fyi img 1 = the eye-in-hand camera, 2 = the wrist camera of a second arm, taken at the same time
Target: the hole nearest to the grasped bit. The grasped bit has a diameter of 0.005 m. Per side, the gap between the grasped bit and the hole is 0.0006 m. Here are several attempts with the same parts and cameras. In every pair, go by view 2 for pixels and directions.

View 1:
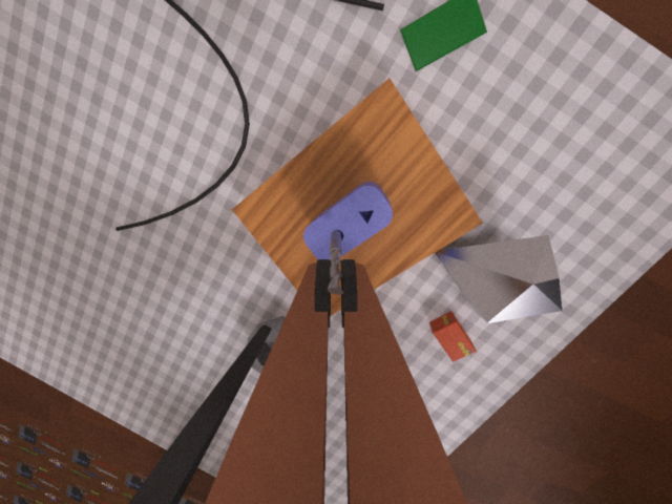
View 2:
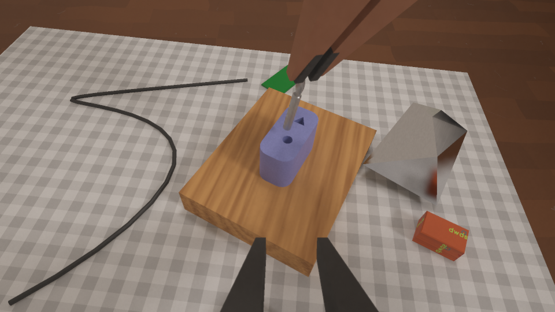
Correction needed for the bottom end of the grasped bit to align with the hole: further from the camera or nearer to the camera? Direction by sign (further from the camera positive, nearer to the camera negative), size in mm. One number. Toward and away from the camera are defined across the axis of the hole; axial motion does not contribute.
-2

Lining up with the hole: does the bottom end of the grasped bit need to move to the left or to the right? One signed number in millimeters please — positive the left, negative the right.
-1

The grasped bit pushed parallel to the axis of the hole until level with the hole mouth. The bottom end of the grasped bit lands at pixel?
[285, 136]

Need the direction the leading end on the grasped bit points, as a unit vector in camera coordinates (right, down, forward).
[-0.19, 0.61, 0.77]

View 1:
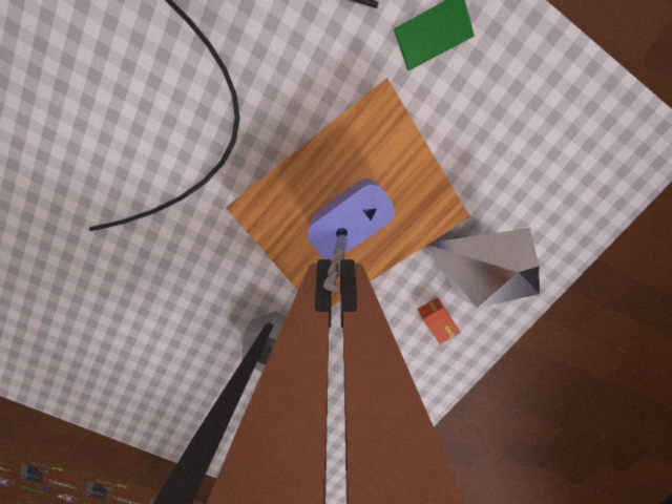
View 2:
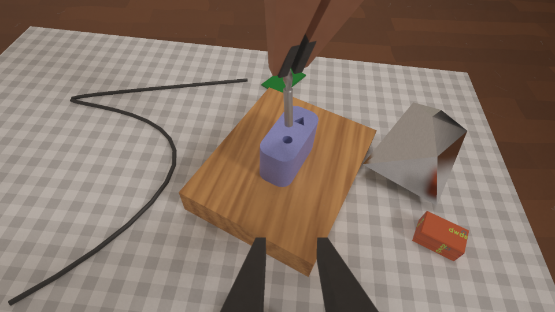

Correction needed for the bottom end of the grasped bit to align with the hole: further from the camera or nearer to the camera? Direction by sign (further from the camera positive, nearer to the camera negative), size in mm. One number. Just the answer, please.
0

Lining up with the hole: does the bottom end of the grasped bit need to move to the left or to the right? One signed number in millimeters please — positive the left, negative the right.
0

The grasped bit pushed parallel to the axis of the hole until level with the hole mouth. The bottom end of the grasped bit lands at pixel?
[287, 139]

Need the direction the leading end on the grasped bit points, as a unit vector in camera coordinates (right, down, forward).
[0.04, 0.63, 0.78]
